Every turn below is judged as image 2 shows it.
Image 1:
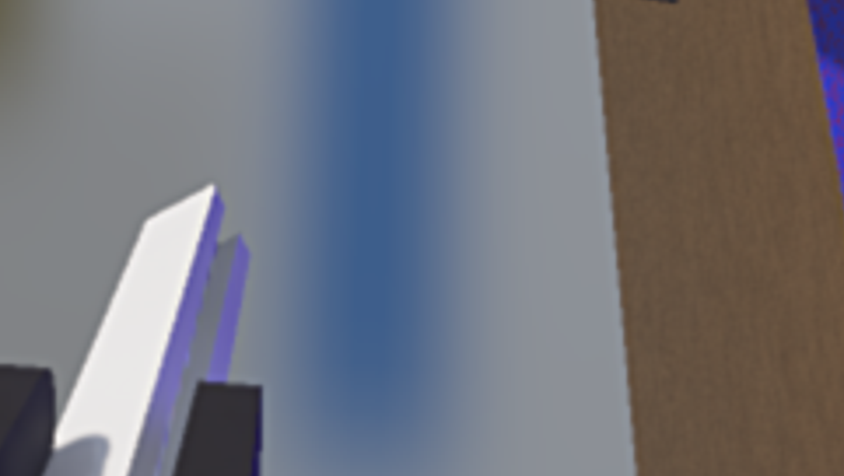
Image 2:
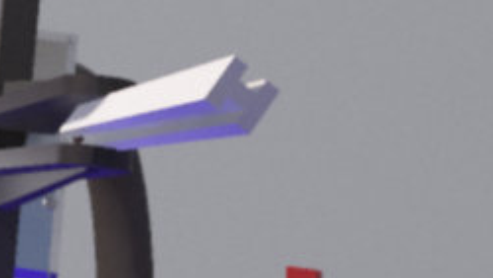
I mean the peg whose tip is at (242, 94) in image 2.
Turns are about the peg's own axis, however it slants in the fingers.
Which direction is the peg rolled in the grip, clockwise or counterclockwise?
clockwise
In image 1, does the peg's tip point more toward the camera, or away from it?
away
